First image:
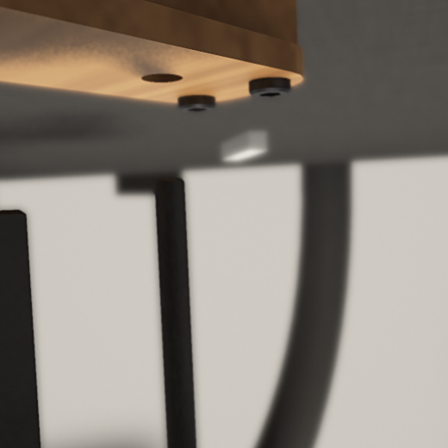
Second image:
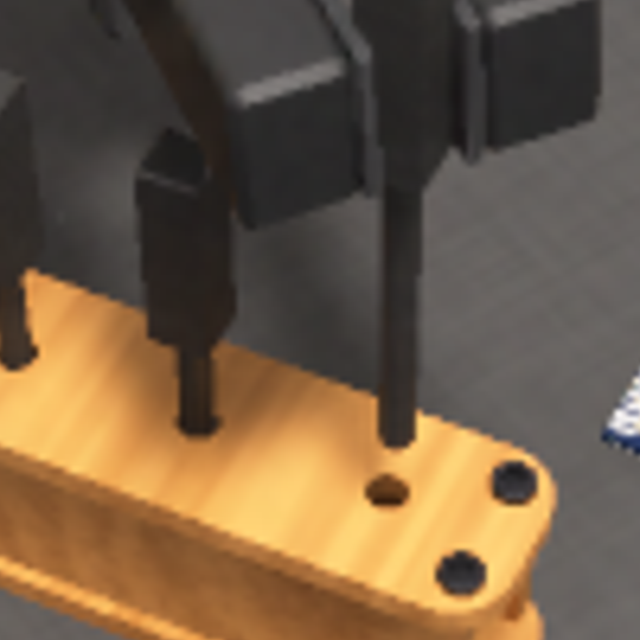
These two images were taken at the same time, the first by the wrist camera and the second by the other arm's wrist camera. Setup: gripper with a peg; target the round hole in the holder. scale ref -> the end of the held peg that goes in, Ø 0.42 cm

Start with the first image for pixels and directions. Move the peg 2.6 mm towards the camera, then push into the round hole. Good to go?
Yes. It's already straight, so go ahead.
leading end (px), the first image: (169, 179)
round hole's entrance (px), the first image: (162, 78)
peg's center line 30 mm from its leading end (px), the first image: (179, 398)
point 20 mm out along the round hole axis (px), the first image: (169, 233)
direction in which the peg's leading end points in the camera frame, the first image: [-0.04, -1.00, -0.06]
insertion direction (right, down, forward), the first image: [-0.04, -1.00, -0.06]
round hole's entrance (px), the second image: (387, 492)
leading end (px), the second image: (397, 437)
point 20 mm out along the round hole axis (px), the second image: (389, 379)
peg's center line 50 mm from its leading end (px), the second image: (404, 108)
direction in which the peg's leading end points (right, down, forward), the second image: [0.01, 0.51, 0.86]
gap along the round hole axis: 12.8 mm
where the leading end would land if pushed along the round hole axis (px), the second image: (395, 508)
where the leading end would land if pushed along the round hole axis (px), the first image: (164, 82)

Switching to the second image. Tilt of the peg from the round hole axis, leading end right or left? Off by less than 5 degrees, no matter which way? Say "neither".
neither

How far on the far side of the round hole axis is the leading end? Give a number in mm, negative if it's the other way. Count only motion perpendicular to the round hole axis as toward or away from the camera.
-2.4
